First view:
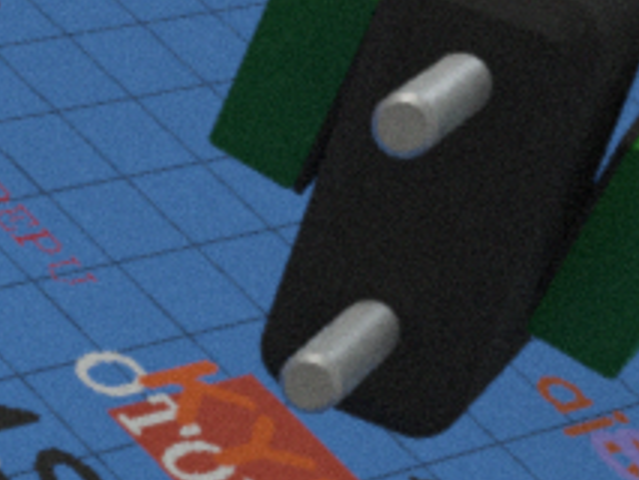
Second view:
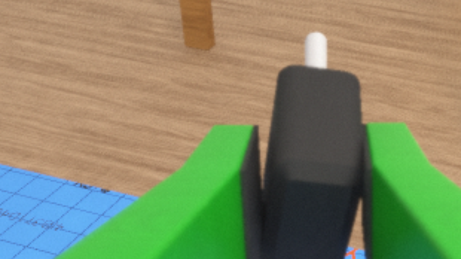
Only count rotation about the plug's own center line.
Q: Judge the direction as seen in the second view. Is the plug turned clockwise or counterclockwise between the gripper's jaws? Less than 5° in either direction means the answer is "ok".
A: clockwise
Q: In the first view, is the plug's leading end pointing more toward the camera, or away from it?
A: toward
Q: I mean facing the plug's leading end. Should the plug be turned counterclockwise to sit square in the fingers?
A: no
